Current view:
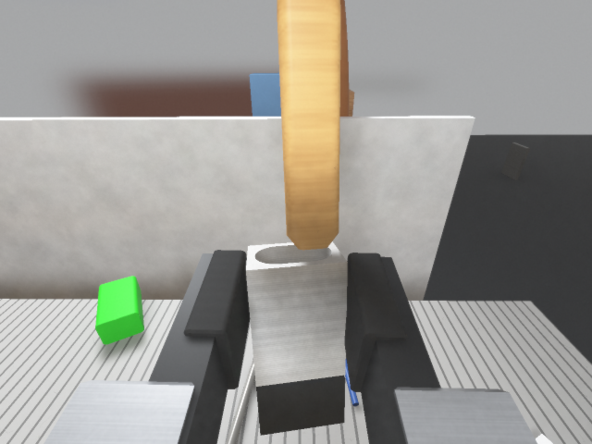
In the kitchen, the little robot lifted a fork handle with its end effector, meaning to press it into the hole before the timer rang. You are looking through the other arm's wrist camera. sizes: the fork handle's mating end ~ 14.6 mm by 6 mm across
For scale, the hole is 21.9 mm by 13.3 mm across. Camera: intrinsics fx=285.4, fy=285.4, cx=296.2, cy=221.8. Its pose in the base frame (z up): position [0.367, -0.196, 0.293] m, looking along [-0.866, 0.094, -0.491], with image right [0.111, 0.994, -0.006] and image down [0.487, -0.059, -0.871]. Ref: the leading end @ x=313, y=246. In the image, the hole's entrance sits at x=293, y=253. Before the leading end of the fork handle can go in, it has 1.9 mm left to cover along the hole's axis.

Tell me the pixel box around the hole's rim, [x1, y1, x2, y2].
[255, 243, 331, 264]
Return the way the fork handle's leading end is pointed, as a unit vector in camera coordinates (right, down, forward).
[0.03, 0.96, 0.27]
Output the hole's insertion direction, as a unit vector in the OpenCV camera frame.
[0.03, 0.96, 0.27]
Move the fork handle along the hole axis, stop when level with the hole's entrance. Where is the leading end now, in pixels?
x=313, y=253
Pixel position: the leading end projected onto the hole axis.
x=293, y=246
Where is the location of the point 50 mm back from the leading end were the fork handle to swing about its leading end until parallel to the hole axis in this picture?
x=309, y=44
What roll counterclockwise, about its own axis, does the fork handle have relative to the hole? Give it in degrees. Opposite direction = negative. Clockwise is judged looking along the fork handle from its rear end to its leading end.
0
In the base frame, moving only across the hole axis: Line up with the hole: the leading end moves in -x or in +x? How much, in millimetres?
-x, 1.0 mm
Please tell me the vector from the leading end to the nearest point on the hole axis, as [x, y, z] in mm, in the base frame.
[-1.0, -5.4, -0.2]
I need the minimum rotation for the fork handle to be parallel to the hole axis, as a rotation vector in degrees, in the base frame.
[0, 0, 0]
